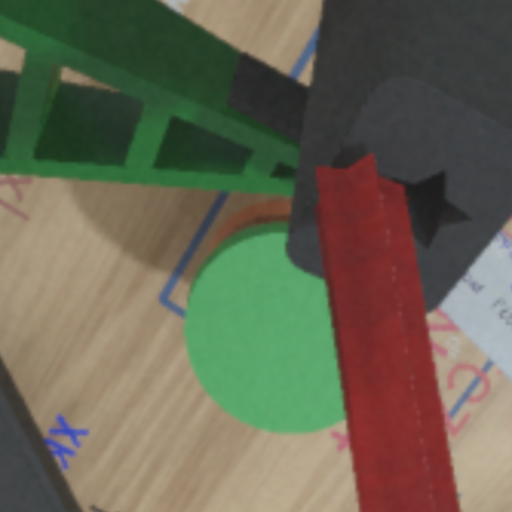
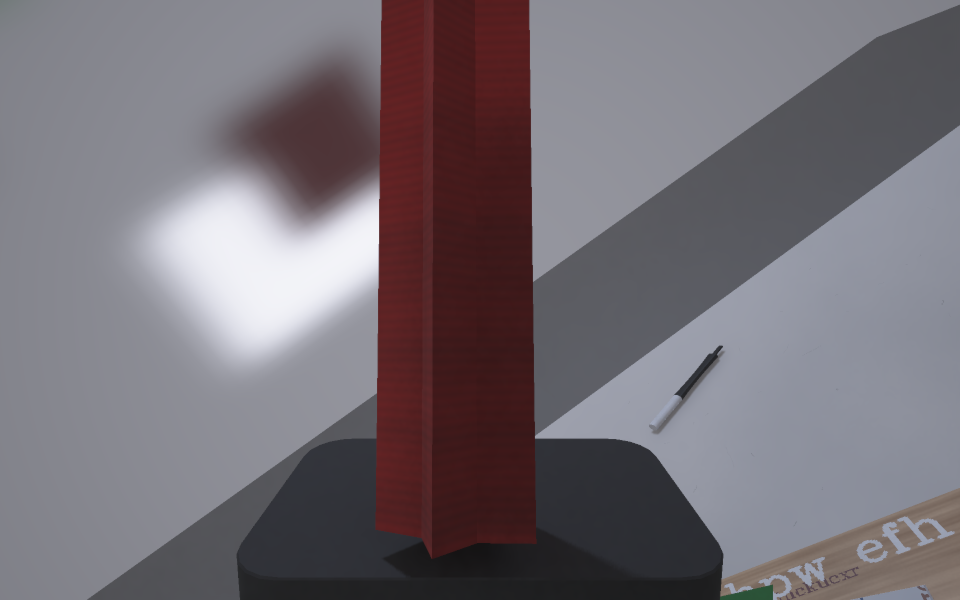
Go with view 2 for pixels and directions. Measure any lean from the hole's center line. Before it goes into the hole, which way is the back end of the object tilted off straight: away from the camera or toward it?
The back end is tilted 14° away from the camera.

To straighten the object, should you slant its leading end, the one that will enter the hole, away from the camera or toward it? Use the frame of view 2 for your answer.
away

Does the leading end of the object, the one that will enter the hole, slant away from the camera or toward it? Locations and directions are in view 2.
toward

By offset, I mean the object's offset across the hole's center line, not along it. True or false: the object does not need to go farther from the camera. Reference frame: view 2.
False
